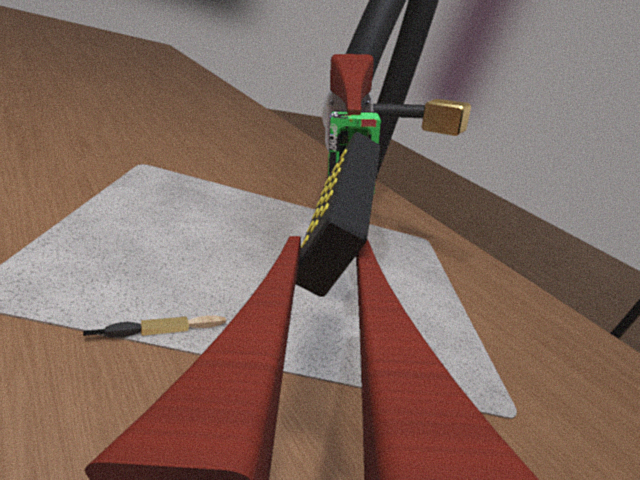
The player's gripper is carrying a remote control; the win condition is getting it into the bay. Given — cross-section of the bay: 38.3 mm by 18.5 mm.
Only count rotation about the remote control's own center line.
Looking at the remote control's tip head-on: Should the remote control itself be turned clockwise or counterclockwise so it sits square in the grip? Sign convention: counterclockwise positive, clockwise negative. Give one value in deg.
-26
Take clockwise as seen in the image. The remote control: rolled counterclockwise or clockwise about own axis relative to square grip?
clockwise
